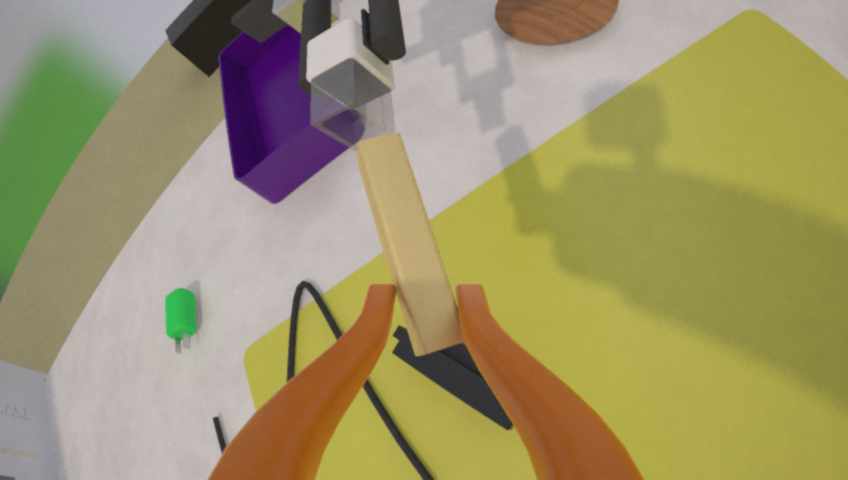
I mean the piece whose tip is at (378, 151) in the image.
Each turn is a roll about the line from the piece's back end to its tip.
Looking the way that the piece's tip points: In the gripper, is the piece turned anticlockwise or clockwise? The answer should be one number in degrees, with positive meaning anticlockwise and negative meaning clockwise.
-7
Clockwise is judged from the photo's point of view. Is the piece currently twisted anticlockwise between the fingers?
No
